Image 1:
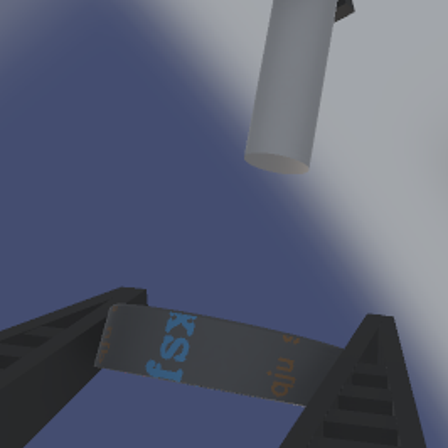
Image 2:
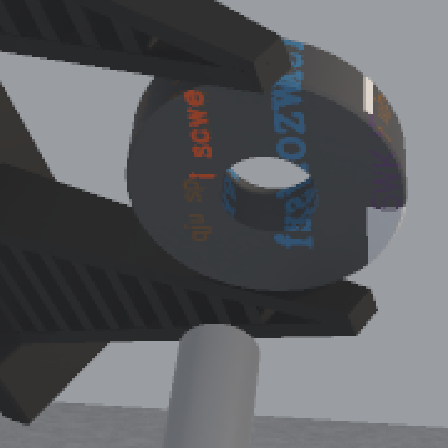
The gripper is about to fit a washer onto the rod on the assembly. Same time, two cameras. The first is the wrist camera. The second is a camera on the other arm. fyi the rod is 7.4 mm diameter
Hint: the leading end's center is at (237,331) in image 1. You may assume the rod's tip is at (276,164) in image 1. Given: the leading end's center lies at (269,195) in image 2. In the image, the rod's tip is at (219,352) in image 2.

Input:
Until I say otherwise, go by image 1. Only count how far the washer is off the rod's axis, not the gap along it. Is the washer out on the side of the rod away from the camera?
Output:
Yes
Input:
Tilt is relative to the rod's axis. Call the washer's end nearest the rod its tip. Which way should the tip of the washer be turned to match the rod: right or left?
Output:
Left
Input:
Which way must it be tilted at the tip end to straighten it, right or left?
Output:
left
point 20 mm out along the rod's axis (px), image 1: (246,337)
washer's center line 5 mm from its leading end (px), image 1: (227,375)
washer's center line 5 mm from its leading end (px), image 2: (271,163)
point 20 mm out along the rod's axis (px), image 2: (238,216)
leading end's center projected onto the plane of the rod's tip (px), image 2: (254,324)
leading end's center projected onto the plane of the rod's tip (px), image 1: (266,173)
